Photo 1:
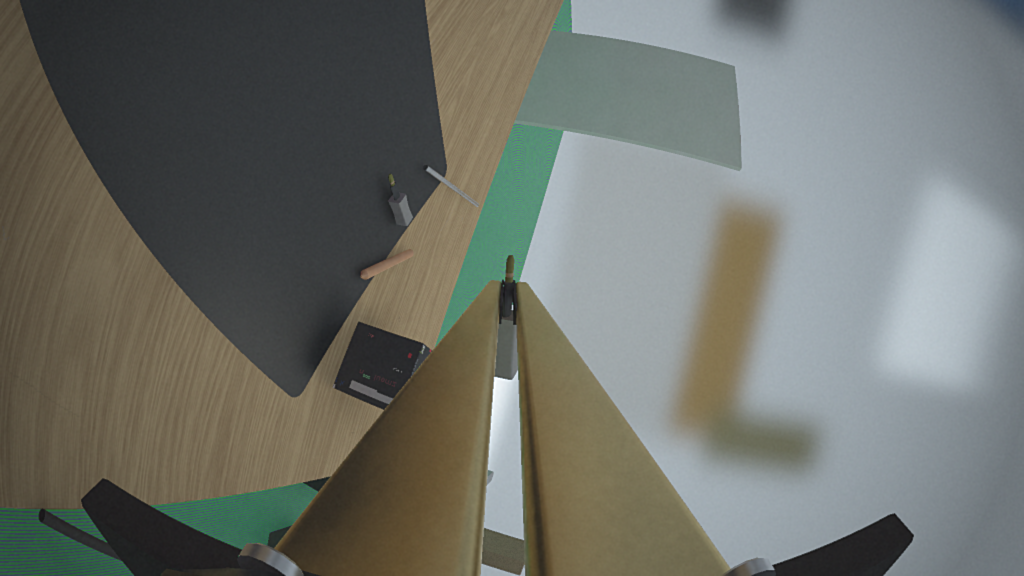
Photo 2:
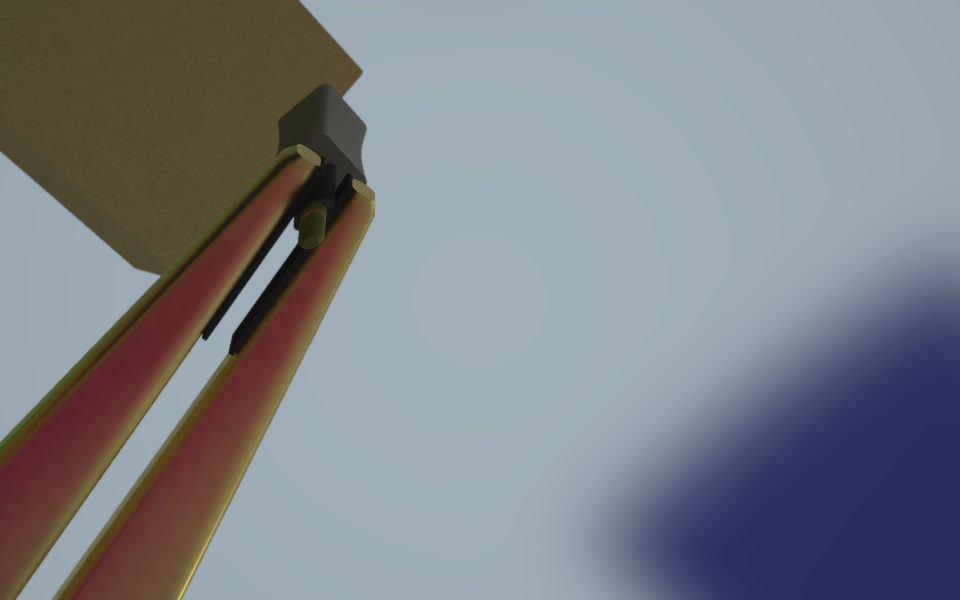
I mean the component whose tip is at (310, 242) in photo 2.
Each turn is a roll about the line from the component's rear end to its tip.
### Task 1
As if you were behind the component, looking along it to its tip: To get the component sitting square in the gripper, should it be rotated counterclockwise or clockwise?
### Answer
Clockwise

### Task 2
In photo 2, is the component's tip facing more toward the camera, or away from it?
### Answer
Toward
